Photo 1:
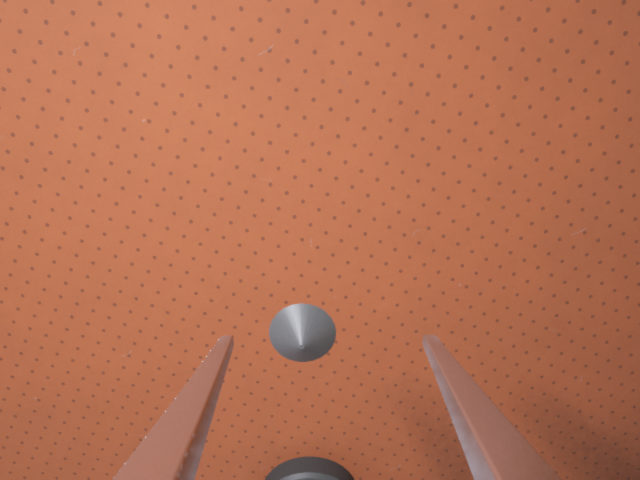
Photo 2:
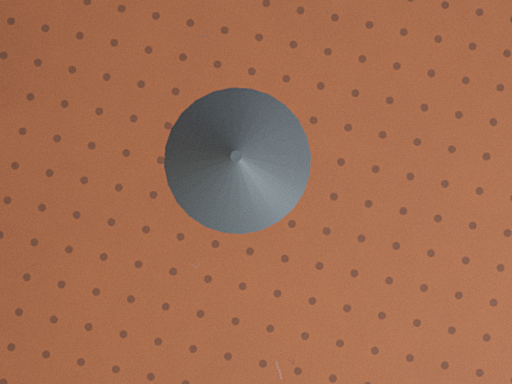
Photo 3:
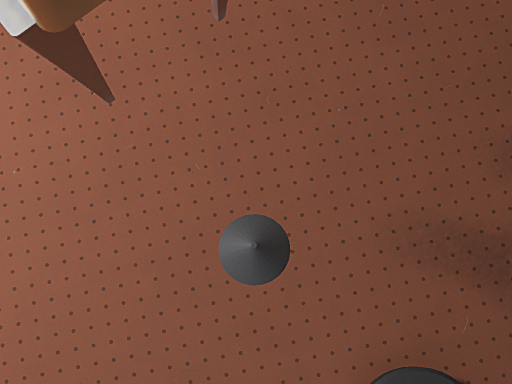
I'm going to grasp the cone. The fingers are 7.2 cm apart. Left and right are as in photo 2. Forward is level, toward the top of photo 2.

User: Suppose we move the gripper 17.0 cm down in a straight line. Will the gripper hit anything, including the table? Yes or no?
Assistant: Yes
